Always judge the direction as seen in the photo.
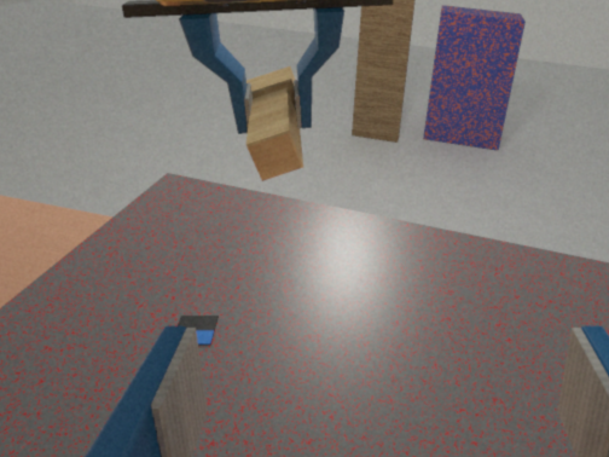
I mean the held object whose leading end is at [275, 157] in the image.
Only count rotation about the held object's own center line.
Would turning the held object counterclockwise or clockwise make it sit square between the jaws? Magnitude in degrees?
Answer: Clockwise, 15 degrees
